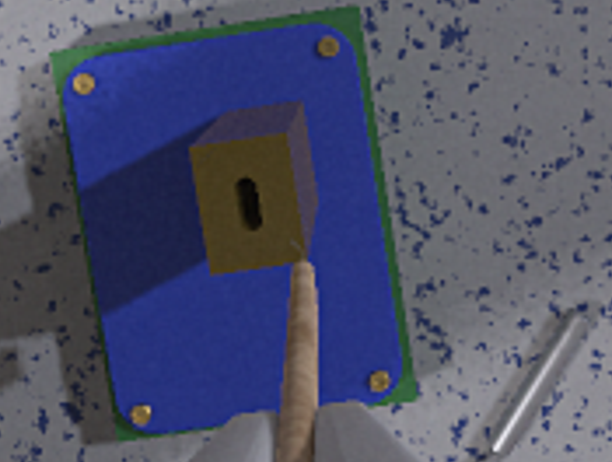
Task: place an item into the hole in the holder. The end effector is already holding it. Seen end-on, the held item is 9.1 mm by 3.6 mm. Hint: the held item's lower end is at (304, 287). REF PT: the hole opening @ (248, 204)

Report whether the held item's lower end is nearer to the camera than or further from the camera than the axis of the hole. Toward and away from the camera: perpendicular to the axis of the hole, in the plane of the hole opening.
further

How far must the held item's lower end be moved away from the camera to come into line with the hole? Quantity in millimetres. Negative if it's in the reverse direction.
-8.6

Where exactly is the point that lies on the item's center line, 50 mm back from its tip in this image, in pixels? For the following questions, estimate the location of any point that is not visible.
(300, 420)

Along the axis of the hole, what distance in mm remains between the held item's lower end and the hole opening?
Can't tell exactly from nearly end-on: probably 4 to 22 mm. A look from the side would help.

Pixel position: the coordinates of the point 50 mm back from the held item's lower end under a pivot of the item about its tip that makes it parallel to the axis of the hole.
(281, 424)

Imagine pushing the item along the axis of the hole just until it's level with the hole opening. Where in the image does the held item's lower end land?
(306, 275)
